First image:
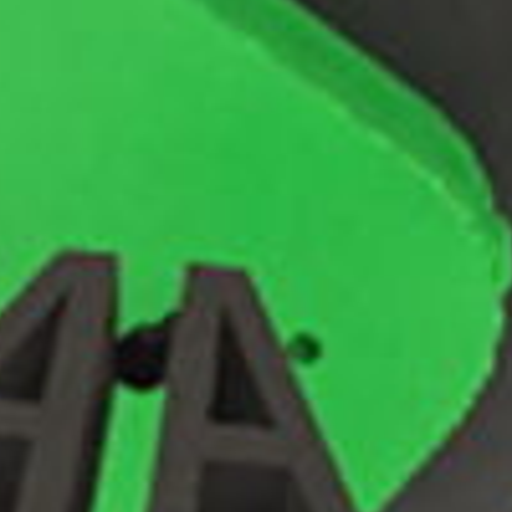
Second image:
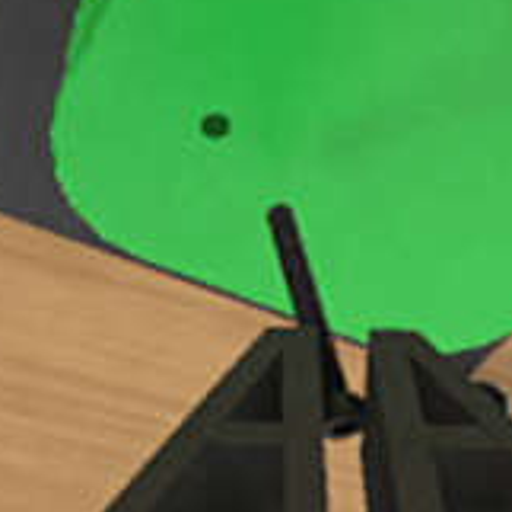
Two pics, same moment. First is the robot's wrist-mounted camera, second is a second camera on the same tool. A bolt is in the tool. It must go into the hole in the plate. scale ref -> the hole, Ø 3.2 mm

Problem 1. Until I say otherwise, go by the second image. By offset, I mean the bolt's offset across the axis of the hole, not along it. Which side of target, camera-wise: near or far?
Far.

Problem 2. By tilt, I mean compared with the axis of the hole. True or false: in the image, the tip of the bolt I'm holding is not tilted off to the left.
False

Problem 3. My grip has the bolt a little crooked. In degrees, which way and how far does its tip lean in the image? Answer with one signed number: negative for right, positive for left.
8°

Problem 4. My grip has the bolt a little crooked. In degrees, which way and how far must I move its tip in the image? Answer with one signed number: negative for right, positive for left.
-8°

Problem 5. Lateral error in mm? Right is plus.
5.8 mm

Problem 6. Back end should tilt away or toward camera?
toward

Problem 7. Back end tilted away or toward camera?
away

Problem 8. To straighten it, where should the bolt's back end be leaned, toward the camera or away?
It should be leaned toward the camera.
